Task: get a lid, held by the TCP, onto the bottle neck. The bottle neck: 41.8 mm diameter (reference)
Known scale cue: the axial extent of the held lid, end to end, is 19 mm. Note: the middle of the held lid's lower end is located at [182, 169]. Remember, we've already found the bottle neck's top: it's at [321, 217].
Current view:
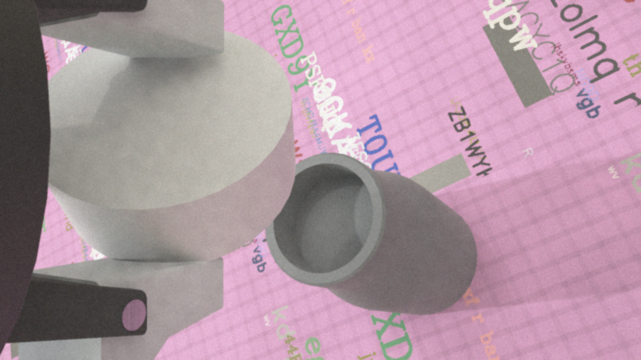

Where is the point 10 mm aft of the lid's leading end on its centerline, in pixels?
[172, 136]

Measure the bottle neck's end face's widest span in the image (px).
131

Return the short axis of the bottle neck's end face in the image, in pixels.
114

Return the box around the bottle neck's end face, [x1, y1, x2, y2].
[265, 154, 381, 282]

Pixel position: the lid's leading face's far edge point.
[103, 125]

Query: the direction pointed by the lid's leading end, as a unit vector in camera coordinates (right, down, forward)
[0.00, 0.62, 0.78]

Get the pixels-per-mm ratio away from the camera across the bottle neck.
2.8

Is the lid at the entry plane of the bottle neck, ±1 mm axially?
no

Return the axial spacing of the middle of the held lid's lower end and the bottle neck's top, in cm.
6.4

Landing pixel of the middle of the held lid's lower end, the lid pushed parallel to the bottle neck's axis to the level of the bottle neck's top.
[322, 223]

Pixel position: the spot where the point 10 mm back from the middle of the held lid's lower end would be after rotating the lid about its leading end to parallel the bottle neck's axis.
[147, 156]

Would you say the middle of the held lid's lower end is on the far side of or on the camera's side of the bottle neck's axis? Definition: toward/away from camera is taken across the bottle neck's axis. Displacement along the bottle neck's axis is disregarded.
camera's side

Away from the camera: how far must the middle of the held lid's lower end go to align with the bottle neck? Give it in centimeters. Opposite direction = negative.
0.1

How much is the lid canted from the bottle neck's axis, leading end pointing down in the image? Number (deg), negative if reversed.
32

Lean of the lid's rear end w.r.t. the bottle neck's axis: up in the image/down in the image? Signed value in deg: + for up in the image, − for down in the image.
32

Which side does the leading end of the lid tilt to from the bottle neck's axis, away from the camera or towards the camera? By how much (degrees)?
15 deg away

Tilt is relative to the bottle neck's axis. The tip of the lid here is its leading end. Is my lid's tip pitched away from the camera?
Yes.
